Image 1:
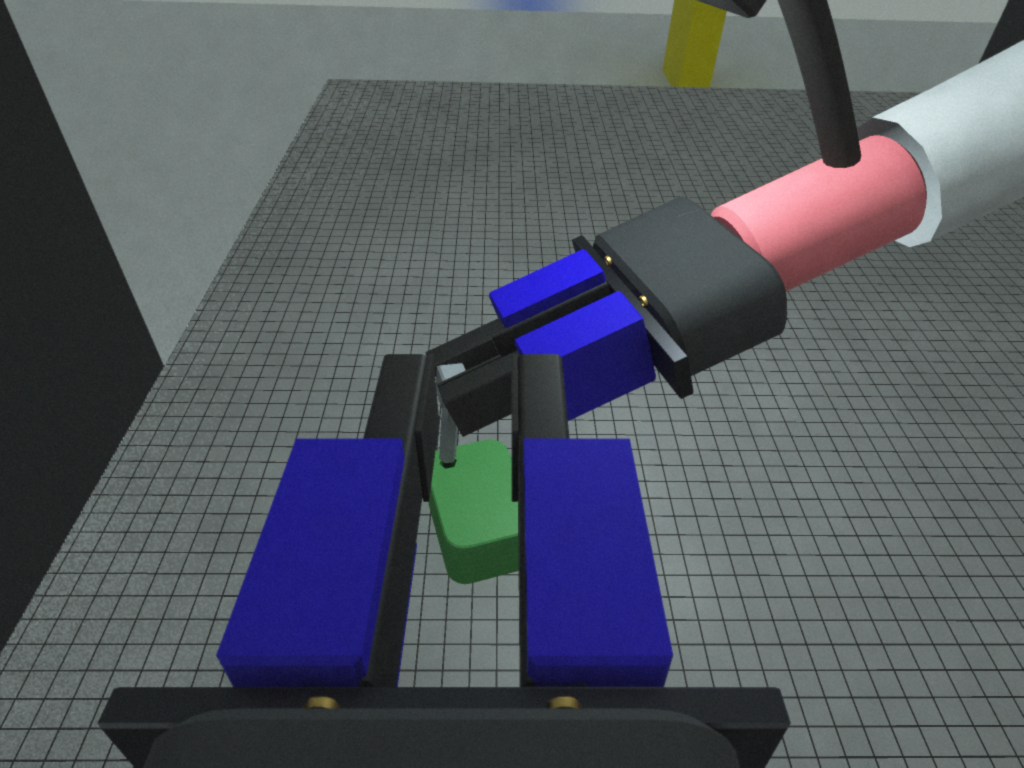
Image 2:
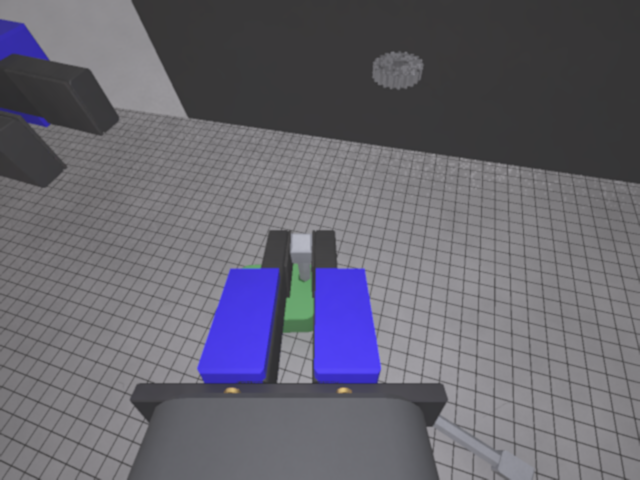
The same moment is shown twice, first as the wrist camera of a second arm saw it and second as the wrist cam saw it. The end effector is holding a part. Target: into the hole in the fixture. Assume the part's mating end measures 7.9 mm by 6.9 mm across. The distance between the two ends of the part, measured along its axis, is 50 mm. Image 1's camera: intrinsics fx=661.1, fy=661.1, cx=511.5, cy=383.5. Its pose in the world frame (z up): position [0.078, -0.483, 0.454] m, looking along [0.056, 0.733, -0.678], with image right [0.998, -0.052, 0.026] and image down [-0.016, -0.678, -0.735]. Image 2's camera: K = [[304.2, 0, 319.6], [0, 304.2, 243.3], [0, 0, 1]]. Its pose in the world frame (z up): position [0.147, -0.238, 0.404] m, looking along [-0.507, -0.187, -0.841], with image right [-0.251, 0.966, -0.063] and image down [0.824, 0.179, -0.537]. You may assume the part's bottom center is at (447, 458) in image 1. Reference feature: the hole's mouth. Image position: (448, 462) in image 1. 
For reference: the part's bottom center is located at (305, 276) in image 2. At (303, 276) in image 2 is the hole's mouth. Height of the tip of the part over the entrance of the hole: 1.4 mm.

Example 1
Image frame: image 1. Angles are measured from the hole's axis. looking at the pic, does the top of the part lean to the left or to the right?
right
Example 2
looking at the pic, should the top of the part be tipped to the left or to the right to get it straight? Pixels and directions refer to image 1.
left
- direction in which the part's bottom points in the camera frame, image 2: [0.00, 0.45, 0.89]
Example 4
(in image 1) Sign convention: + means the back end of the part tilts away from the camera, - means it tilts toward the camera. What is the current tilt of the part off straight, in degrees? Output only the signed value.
+5
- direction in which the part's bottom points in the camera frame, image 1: [-0.11, 0.79, 0.60]
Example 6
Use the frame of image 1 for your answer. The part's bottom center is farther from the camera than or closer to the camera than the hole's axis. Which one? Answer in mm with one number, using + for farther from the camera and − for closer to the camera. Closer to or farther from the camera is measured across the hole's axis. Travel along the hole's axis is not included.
1
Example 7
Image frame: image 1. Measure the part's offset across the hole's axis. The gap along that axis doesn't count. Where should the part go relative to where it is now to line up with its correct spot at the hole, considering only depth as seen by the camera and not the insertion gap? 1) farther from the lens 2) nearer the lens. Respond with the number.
2
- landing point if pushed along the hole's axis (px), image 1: (447, 460)
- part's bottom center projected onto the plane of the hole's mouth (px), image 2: (305, 276)
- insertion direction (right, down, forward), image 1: [-0.03, 0.73, 0.68]
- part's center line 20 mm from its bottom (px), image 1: (449, 425)
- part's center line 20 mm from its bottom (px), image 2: (304, 264)
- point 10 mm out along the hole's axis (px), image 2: (302, 270)
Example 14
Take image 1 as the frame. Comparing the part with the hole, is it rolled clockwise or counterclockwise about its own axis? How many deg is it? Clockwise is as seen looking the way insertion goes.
0°
